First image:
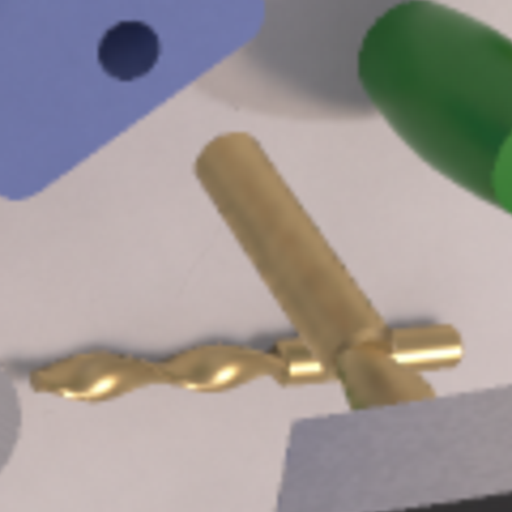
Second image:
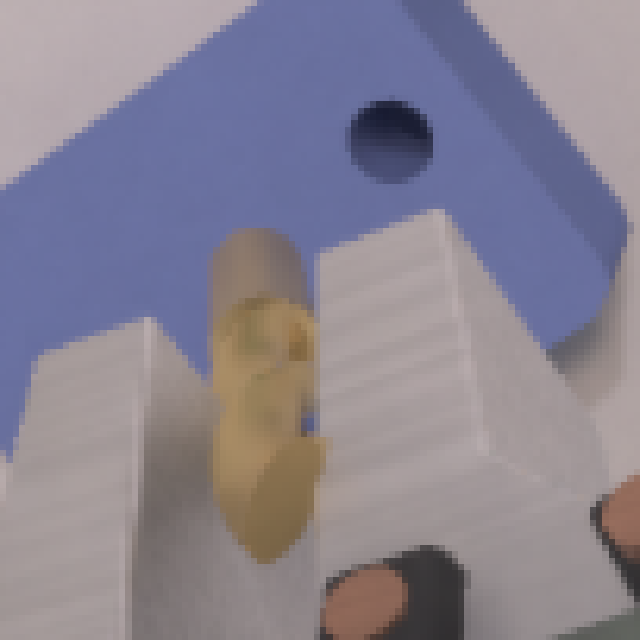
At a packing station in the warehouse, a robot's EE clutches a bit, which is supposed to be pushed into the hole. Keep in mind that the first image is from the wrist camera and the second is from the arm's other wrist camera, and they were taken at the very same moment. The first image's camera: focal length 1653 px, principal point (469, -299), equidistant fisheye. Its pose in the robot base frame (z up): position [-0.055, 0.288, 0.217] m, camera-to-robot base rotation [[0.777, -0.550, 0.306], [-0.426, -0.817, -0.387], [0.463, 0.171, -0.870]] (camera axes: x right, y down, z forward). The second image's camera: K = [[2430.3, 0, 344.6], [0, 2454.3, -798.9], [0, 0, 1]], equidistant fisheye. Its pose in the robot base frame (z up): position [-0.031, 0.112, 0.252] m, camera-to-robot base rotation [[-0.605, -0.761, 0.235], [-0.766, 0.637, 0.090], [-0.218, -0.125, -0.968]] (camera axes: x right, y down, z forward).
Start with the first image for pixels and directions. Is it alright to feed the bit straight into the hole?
Not yet. Tilt the bit's back end 5 deg to the left and 17 deg toward the top of the picture, pivoting on its leading end. Shift the bit 0.8 mm to the right and 3.3 mm toward the bottom of the picture. Then push it straight in.
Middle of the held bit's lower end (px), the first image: (223, 154)
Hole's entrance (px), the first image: (129, 50)
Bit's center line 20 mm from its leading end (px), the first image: (305, 276)
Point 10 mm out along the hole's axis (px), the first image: (151, 78)
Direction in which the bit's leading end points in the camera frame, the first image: [-0.51, -0.44, 0.74]
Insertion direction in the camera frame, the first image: [-0.46, -0.17, 0.87]
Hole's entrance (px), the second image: (390, 141)
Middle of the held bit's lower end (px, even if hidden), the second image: (256, 271)
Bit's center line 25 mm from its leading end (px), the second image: (263, 330)
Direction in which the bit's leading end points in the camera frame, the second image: [-0.06, 0.26, 0.97]
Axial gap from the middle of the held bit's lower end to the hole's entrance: 40.3 mm
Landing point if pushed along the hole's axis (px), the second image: (359, 153)
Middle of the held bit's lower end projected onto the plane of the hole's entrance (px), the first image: (121, 29)
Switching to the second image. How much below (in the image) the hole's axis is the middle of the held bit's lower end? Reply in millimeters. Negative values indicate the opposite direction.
1.3
